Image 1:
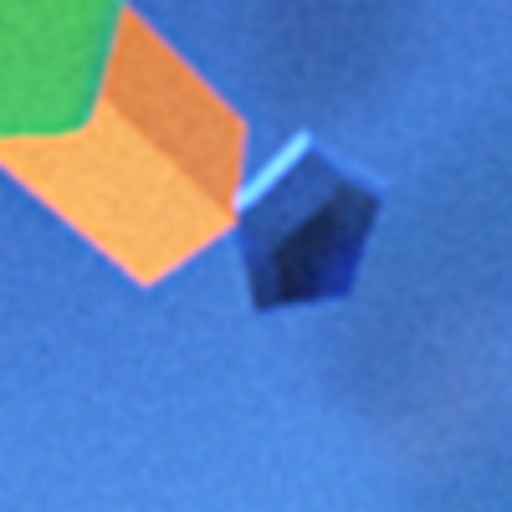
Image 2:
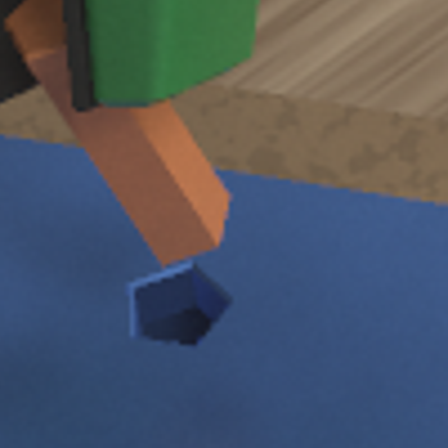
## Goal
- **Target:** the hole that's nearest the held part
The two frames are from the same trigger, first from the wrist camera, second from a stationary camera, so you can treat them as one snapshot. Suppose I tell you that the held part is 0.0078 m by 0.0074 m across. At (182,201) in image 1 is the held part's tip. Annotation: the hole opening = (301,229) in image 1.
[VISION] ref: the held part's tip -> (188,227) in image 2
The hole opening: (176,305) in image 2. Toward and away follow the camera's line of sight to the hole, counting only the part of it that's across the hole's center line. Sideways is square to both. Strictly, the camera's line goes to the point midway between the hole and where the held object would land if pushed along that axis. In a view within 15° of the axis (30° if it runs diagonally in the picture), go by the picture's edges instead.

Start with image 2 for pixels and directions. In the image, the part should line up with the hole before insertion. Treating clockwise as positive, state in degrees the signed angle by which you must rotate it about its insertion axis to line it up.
+22°
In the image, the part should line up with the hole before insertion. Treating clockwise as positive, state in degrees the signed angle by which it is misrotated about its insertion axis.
-22°
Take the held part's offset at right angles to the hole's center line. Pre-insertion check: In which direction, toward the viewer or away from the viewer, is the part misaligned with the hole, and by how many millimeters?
Toward the viewer, 2.1 mm
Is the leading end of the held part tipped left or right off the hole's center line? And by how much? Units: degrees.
16 degrees right
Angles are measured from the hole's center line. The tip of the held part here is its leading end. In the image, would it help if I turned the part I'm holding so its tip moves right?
No
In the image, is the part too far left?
No
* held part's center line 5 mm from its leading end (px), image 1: (117,142)
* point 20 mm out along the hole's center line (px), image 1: (112,69)
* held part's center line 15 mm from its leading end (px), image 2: (117,119)
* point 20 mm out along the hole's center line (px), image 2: (151,150)
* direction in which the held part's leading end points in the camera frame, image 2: [0.29, 0.61, 0.74]
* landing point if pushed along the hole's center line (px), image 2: (202,321)
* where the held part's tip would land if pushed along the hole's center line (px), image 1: (292,288)
